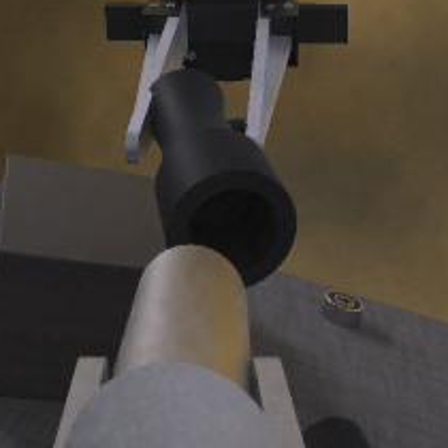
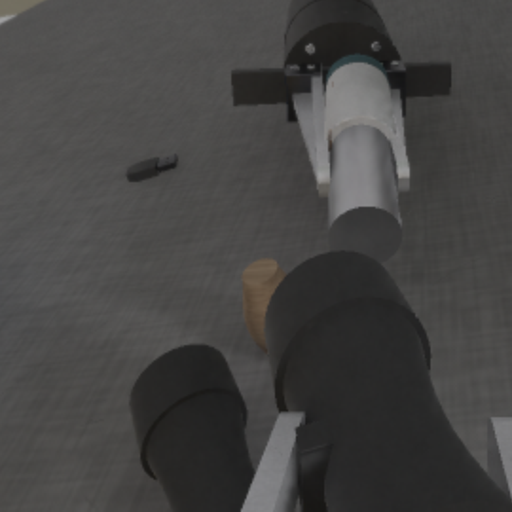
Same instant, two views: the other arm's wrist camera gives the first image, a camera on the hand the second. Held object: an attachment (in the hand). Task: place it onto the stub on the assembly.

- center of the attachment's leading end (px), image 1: [232, 231]
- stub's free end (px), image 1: [191, 302]
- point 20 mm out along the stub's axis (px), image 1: [195, 264]
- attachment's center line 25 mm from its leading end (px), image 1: [212, 181]
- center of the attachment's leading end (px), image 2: [333, 315]
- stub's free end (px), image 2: [365, 237]
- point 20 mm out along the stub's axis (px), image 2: [367, 284]
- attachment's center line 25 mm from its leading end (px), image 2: [357, 376]
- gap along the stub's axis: 33.6 mm
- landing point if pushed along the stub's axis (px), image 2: [335, 230]
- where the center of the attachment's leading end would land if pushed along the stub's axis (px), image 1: [235, 288]
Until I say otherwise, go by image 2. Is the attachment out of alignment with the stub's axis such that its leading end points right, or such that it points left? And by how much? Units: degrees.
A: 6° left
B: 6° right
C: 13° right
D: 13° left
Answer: D
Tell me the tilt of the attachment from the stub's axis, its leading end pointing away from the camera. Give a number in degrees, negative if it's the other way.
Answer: 15
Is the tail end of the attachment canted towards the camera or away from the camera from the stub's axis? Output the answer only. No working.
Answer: towards
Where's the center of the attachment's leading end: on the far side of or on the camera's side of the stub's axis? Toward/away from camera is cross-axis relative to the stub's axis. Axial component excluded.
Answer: camera's side
